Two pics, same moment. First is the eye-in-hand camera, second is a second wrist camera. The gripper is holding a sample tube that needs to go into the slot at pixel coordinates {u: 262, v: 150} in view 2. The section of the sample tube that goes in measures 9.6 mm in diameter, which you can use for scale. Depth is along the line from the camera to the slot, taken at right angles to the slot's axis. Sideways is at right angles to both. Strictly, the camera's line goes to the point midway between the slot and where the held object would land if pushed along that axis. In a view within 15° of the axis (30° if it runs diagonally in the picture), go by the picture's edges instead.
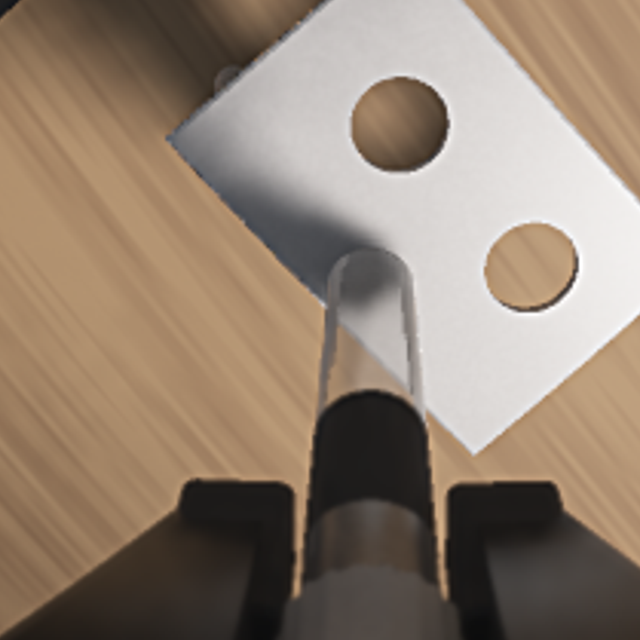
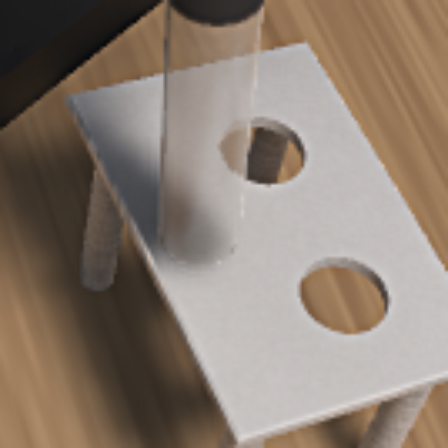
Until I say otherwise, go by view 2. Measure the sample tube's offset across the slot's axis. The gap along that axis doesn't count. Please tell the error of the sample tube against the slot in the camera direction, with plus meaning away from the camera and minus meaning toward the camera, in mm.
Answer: -17.6 mm
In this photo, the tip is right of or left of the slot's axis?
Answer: left
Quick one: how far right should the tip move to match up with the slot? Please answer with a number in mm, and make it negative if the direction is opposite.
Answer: 4.9
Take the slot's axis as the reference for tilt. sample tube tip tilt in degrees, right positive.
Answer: 6
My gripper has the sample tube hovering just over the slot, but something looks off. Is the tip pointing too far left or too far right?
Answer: Too far right.
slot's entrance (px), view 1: (400, 125)
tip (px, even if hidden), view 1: (371, 285)
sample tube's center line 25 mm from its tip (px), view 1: (370, 372)
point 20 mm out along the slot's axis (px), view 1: (425, 169)
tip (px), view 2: (198, 238)
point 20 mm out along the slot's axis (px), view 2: (293, 42)
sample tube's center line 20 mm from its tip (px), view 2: (206, 125)
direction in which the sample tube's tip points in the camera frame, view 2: [0.03, 0.48, 0.88]
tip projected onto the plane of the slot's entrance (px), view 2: (195, 247)
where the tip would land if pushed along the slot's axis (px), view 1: (369, 280)
